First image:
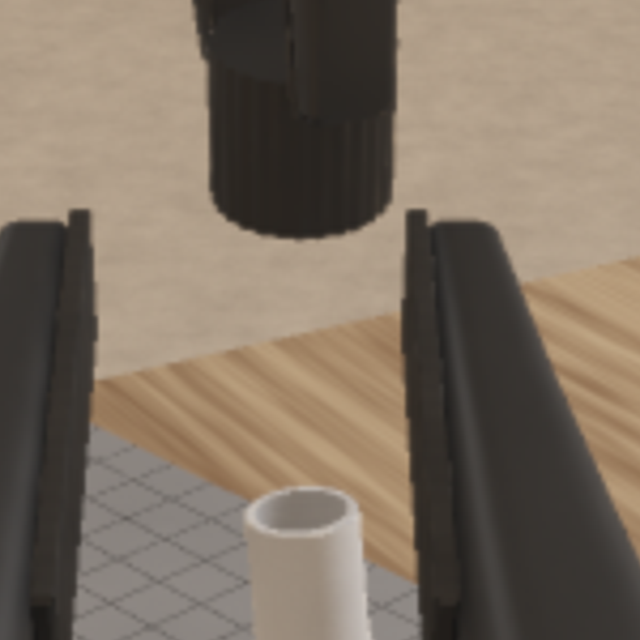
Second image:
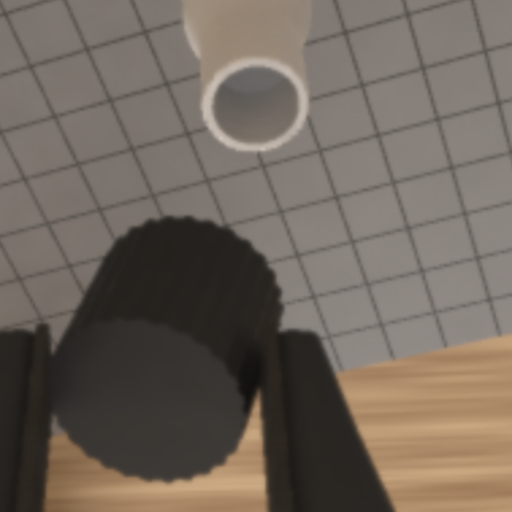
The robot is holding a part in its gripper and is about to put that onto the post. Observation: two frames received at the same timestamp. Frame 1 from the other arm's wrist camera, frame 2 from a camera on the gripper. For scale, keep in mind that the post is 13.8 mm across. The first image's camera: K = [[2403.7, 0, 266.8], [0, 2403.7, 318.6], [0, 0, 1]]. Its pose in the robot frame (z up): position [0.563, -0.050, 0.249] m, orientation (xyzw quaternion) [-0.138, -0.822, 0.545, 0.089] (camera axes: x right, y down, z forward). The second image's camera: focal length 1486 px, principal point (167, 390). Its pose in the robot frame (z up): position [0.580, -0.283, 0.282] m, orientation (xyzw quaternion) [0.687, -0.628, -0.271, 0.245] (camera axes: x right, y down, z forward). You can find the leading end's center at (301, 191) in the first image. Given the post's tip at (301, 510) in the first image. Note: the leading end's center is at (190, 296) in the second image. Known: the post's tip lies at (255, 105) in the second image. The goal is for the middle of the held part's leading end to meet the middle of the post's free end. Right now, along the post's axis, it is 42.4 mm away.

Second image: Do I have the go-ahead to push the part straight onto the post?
Not yet. Tilt the part's tail end 14.3 degrees right and 2.1 degrees farther from the camera, pivoting on its leading end. Move the part 9 mm right and 1 mm farther from the camera. Then guide it straight on.
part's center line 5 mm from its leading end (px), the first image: (301, 152)
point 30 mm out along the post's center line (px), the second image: (267, 234)
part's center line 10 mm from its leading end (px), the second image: (167, 351)
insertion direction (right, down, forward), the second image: [0.00, -0.63, 0.77]
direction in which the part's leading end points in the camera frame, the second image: [0.25, -0.60, 0.76]
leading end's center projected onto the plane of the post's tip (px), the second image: (186, 104)
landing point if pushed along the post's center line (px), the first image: (329, 539)
